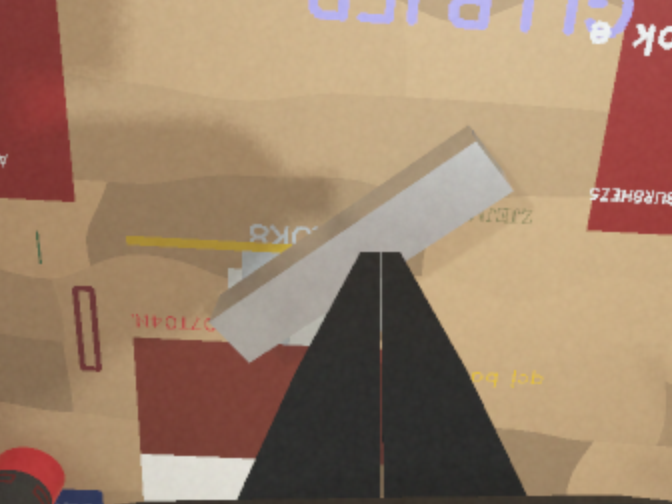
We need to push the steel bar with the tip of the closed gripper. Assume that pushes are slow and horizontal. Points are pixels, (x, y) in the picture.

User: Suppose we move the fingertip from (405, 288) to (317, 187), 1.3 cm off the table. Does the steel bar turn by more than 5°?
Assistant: Yes
